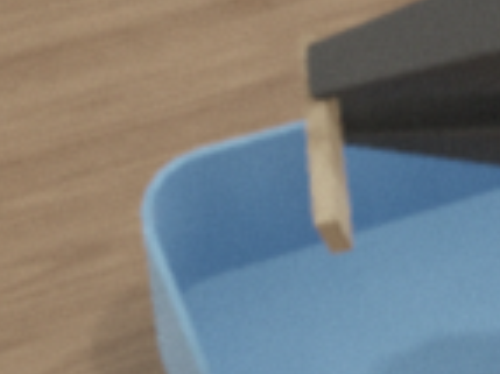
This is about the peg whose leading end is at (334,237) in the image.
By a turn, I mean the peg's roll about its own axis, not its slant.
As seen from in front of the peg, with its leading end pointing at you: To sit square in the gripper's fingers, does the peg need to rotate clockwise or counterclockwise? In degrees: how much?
Clockwise, 12 degrees
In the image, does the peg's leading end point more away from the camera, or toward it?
Toward
